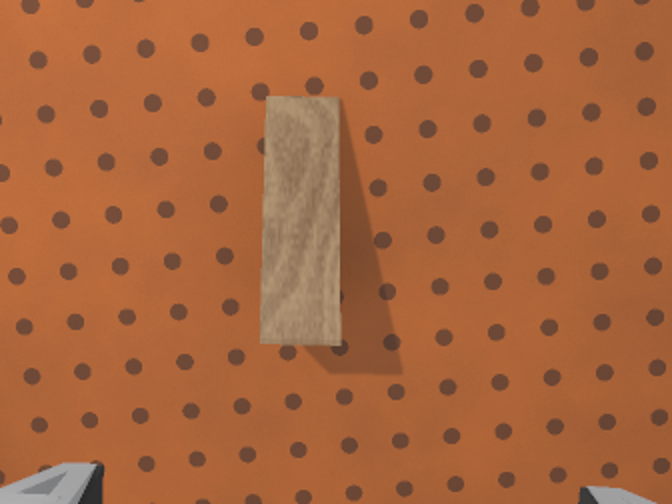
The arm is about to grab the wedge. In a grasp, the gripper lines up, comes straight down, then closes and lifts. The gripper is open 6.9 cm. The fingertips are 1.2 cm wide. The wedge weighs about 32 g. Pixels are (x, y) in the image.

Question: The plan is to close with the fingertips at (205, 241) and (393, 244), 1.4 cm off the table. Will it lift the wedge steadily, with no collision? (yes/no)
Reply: yes
